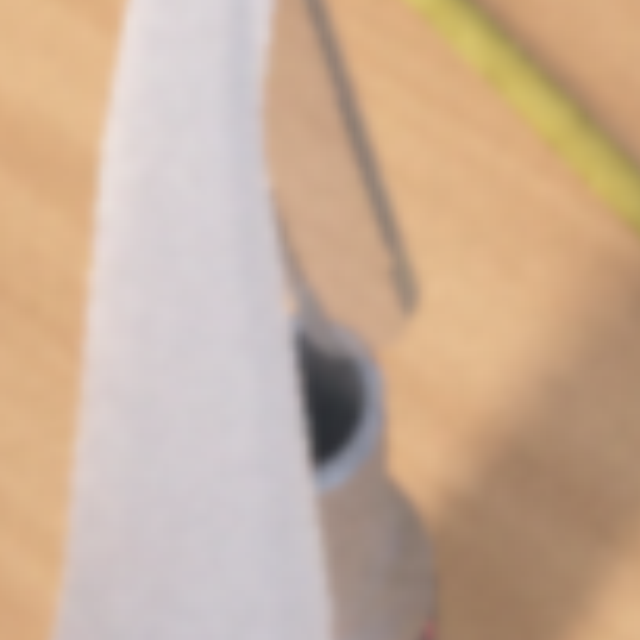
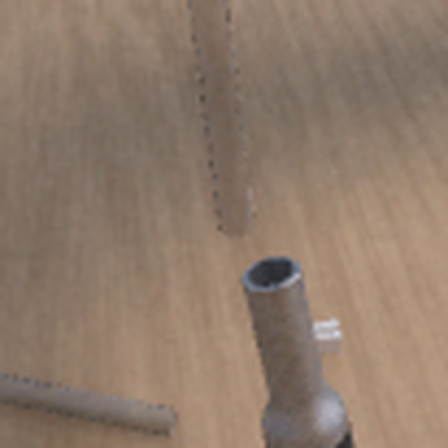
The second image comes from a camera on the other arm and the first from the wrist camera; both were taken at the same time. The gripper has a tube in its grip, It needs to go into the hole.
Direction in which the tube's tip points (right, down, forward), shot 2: [0.08, 0.90, 0.42]
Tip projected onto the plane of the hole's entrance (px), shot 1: [362, 362]
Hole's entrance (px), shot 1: [291, 401]
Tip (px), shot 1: [358, 298]
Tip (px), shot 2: [236, 225]
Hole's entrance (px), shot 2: [270, 272]
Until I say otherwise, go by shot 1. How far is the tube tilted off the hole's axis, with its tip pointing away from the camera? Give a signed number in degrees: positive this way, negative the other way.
1
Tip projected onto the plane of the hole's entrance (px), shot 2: [247, 272]
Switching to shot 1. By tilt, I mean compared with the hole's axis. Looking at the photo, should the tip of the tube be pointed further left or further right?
It should be pointed further left.
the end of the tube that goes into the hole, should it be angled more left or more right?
left
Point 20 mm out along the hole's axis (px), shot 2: [252, 192]
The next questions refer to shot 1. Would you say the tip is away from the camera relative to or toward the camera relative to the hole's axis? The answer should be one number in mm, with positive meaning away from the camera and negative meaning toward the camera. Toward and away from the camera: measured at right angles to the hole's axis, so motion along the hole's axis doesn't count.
2.0
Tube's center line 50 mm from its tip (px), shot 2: [209, 13]
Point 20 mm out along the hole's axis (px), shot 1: [279, 290]
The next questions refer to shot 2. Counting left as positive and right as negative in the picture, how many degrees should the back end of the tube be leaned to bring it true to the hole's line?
5°
